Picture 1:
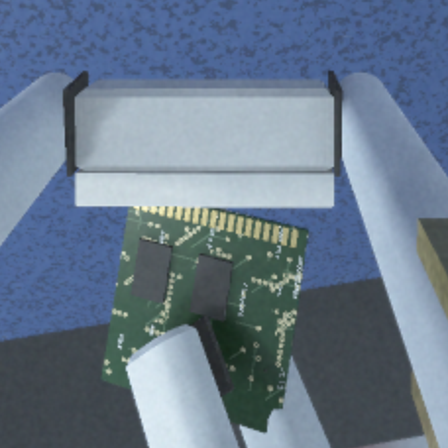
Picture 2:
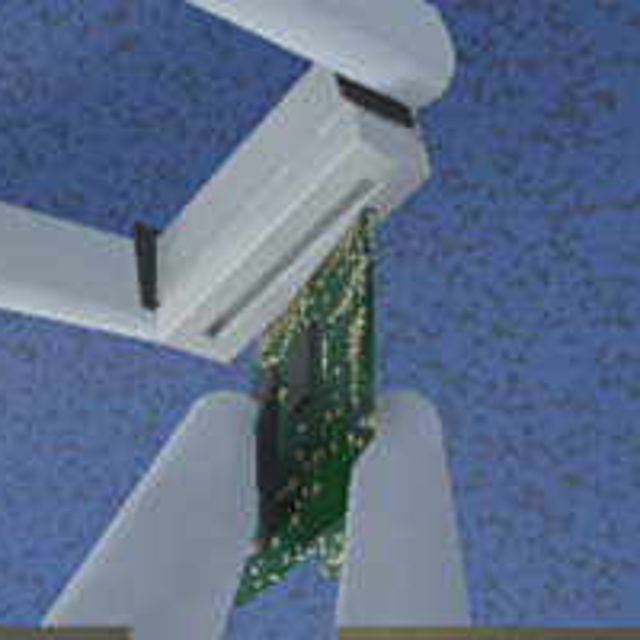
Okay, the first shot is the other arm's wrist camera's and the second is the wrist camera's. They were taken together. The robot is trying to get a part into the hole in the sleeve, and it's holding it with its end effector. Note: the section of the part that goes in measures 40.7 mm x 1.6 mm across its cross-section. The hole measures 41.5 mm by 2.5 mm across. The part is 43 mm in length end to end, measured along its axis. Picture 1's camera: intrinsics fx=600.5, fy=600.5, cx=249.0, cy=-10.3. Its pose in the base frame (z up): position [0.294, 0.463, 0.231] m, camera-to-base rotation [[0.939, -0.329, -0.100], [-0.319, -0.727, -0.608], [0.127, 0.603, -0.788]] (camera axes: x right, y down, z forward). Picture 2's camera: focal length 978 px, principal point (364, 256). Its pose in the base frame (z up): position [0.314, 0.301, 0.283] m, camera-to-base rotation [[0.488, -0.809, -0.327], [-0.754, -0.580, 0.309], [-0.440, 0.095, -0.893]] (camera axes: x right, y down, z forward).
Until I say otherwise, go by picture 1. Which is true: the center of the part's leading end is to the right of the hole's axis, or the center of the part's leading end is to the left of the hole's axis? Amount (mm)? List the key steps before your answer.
Leading end at (217, 208), hole at (207, 195)
Gap along the axis ≈ 3.8 mm
Pushed straight in, it lands at (217, 191)
Its miss has a component of 10.1 px right
Scale that way ≈ 4.62 px/mm
Offset = 10.1 / 4.62 = 2.2 mm
Final answer: 2.2 mm right

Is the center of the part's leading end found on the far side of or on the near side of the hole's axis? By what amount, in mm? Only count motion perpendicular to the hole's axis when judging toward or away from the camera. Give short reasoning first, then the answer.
Picture 1: leading end at (217, 208), hole at (207, 195)
Picture 2: leading end at (309, 282), hole at (285, 265)
Let g be the gap along the axis, d the offset away from picture 1's camera, and s the offset to the right in picture 1
s ≈ 2.2 mm
In picture 1 it looks 2.7 mm out along the axis: 0.94 g - 0.35 d = 2.7
In picture 2 it looks 3.0 mm out along the axis: 0.76 g + 0.46 d - 0.46 s = 3.0
Solving: g = 3.8 mm, d = 2.5 mm
Final answer: 2.5 mm to the far side

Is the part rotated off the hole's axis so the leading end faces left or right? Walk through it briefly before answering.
Leading end at (217, 208)
20 mm back along its center line: (203, 300)
If it were straight, that would be at (217, 298)
The difference has a component of 14.5 px left
At about 4.58 px/mm, that's 14.5 / 4.58 = 3.2 mm
Its back end leans asin(3.2 / 20) = 9° that way, so its leading end points right
Final answer: right

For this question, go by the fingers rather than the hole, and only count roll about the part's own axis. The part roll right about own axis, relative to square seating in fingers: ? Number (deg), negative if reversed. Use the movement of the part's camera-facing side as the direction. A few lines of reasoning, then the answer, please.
Across its leading end, its midline runs from (133, 188) to (308, 229)
Square in the fingers, that would run from (159, 181) to (289, 241)
So it's rolled about 28° right
Final answer: 28

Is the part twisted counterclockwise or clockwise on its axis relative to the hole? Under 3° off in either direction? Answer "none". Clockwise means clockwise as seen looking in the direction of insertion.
counterclockwise

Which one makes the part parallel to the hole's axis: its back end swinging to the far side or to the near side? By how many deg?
4° to the far side

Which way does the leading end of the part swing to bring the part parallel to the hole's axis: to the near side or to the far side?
near side

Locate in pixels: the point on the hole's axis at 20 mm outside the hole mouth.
(207, 287)

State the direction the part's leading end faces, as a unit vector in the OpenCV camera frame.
[0.15, -0.99, 0.05]

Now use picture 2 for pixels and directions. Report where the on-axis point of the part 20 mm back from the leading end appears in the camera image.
(302, 401)

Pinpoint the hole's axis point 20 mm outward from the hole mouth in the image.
(298, 374)

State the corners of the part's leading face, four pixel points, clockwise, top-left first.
(364, 205), (374, 208), (264, 346), (255, 343)

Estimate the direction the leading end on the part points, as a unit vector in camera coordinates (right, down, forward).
[0.01, -0.80, 0.59]

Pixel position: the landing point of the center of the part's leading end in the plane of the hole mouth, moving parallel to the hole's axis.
(306, 263)
